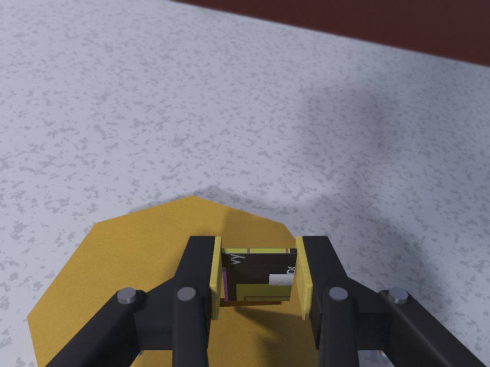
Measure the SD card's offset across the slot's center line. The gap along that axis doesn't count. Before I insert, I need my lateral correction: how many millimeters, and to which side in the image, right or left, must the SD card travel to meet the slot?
1.7 mm, left
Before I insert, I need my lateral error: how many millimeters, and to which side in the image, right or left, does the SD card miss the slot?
1.7 mm, right
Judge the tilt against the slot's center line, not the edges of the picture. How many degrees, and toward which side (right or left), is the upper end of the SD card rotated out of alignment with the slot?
8° to the left
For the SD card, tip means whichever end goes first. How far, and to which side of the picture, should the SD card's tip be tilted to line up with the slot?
8° to the left
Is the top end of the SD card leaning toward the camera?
Yes
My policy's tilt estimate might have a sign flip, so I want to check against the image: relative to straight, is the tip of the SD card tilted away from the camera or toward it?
The tip is tilted away from the camera.
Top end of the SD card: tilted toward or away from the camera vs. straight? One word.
toward
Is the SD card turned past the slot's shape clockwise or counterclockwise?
clockwise
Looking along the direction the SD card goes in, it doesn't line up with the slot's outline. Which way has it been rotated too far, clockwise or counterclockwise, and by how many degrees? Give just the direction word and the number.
clockwise 7
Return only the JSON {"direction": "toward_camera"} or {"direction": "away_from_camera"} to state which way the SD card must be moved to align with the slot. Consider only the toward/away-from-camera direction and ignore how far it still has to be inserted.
{"direction": "away_from_camera"}
